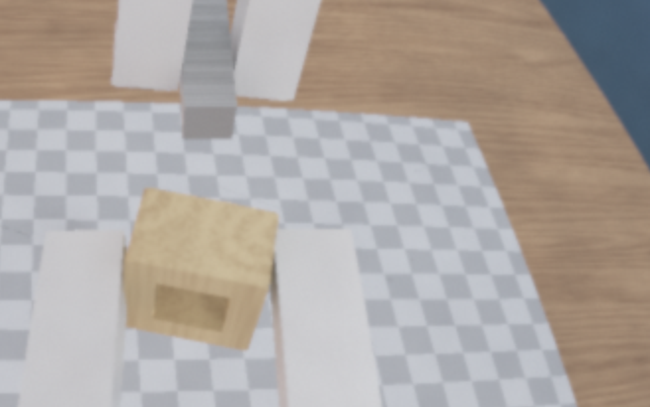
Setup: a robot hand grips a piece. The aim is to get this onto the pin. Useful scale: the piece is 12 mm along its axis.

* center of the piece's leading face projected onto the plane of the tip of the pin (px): (199, 125)
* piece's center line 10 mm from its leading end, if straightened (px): (208, 297)
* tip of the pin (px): (209, 123)
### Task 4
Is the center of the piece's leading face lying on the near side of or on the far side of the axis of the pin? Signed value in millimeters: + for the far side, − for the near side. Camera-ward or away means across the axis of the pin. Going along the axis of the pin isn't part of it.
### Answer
0.5
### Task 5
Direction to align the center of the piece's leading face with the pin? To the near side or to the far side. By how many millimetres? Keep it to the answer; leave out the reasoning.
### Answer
near side, 0.5 mm
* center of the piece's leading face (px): (205, 236)
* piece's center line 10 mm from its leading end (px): (193, 294)
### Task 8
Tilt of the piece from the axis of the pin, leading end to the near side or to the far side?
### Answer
far side
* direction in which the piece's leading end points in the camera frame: [0.17, -0.84, 0.51]
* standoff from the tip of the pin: 20.7 mm
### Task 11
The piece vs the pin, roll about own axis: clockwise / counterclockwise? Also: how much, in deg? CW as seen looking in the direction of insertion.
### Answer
clockwise, 2 degrees
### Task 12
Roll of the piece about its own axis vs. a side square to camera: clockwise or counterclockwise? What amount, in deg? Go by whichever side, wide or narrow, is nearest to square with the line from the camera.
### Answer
counterclockwise, 1 degree
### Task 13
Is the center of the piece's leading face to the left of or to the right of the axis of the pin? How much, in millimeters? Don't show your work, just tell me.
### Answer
left, 1.6 mm
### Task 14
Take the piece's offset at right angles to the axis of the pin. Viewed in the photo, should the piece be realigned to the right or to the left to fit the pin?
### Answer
Right
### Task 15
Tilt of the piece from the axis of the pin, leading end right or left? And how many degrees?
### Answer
right, 12 degrees
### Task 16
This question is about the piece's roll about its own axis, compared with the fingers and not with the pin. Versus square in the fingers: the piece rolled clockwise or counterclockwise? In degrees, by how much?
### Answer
clockwise, 6 degrees
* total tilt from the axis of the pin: 13 degrees
